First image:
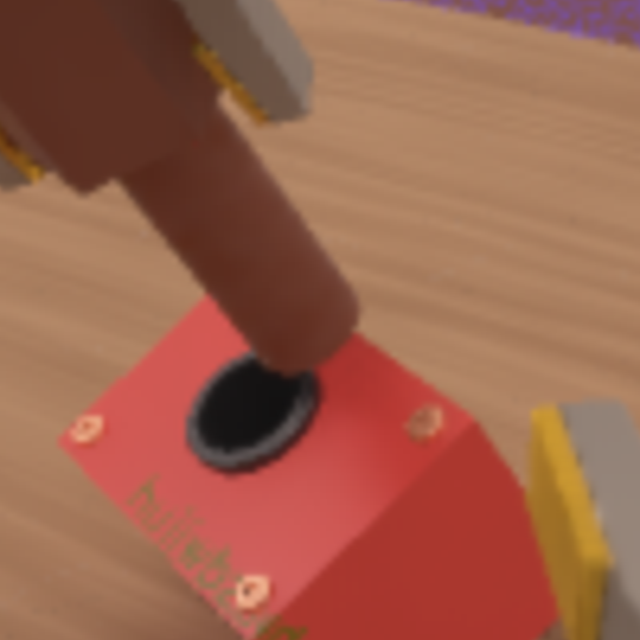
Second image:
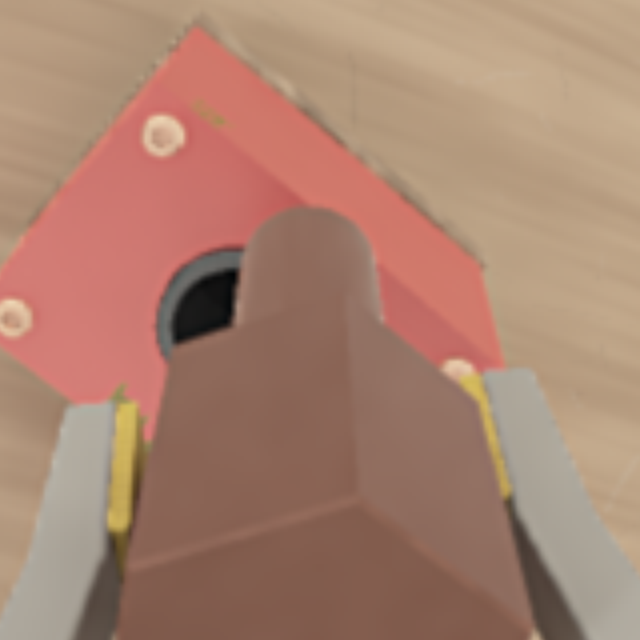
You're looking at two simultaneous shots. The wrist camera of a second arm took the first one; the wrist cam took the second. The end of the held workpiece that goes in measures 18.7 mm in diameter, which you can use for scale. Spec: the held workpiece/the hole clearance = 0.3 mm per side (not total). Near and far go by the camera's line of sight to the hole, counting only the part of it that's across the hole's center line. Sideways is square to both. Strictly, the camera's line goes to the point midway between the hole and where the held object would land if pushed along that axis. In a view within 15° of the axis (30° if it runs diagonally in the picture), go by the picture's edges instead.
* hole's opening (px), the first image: (247, 403)
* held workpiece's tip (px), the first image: (307, 325)
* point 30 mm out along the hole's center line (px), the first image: (149, 287)
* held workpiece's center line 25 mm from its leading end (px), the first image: (232, 226)
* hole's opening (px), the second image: (236, 330)
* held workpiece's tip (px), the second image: (308, 269)
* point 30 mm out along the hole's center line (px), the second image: (217, 419)
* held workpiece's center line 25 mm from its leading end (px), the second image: (309, 340)
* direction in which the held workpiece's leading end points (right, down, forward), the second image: [-0.01, -0.50, 0.87]
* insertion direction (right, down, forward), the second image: [0.02, -0.48, 0.88]
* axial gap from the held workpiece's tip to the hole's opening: 3.9 mm
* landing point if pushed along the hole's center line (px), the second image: (309, 260)
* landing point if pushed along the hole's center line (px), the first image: (318, 340)
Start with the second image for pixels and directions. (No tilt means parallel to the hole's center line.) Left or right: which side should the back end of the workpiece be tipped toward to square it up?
Left
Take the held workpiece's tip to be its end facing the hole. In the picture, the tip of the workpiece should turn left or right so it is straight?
right
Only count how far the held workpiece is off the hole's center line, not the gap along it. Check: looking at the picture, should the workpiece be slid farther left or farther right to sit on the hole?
Farther left
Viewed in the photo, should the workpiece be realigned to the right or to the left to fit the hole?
Left
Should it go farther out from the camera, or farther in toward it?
Farther out from the camera, 12.4 mm.
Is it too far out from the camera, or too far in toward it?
Too far in toward the camera, 12.4 mm.
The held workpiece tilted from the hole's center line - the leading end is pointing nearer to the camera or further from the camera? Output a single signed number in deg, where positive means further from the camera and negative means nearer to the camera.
-1
